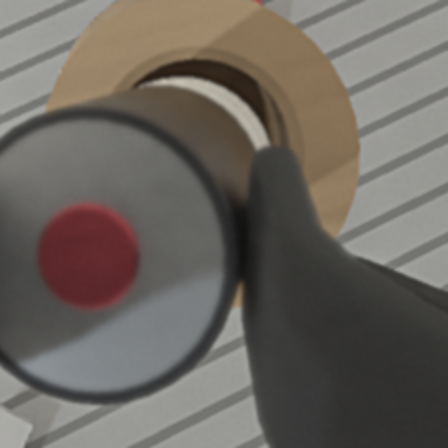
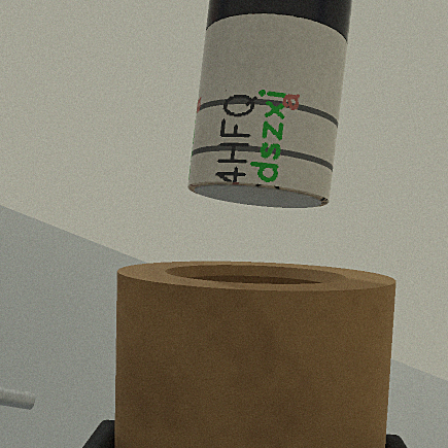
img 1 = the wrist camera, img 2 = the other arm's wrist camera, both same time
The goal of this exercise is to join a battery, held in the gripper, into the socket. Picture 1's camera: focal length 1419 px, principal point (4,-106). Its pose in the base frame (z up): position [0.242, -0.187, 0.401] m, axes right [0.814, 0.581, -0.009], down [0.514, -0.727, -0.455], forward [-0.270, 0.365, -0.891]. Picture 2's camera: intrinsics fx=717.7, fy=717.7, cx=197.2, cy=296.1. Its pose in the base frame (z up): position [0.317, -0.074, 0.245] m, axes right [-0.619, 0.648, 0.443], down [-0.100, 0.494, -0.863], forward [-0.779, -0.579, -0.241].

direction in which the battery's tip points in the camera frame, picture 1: [0.22, 0.10, 0.97]

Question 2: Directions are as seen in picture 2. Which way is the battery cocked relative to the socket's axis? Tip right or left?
left

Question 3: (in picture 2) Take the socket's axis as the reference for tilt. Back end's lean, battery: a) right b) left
a
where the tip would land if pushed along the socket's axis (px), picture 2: (254,271)
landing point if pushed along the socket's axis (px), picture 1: (179,152)

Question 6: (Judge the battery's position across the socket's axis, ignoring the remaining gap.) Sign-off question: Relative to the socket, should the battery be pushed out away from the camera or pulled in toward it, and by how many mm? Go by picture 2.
In toward the camera, 2.4 mm

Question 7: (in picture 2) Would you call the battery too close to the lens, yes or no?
No
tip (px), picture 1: (183,166)
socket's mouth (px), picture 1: (198,151)
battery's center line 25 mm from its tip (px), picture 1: (160,188)
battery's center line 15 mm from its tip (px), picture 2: (269,97)

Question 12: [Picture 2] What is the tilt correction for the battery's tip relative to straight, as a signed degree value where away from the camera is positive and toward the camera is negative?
+7.5°

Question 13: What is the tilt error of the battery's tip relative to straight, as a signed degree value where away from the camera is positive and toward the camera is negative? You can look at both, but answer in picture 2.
-7.5°
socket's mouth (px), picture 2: (254,273)
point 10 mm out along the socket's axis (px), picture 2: (257,204)
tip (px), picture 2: (257,197)
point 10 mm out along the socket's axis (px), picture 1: (203,164)
